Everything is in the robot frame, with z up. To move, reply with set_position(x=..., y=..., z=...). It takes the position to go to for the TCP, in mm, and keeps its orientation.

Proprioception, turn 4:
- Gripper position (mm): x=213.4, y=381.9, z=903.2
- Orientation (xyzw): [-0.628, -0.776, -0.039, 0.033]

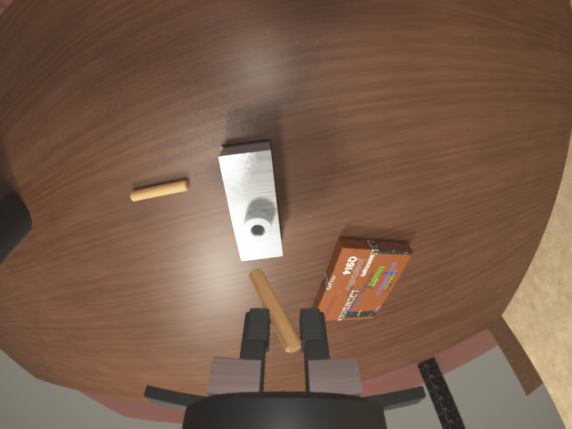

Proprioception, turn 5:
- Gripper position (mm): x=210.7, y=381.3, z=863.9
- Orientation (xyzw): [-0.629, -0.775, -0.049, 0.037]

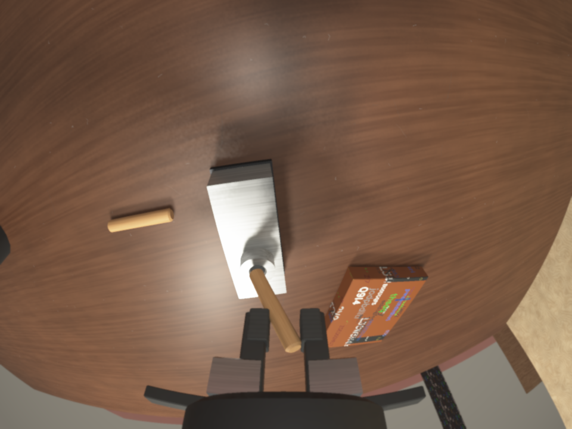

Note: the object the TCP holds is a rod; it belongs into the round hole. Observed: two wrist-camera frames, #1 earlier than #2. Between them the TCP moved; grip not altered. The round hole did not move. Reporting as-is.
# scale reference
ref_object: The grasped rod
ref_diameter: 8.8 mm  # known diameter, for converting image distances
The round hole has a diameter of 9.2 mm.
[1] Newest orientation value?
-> [-0.629, -0.775, -0.049, 0.037]
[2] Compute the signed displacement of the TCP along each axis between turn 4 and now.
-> x=-2.7, y=-0.6, z=-39.3
